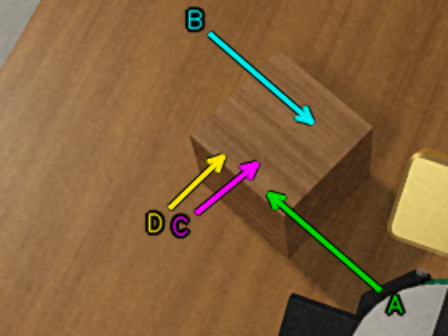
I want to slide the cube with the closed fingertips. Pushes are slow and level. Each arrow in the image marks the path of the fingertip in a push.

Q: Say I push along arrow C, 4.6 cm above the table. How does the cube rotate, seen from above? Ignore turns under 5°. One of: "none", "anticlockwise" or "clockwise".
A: none
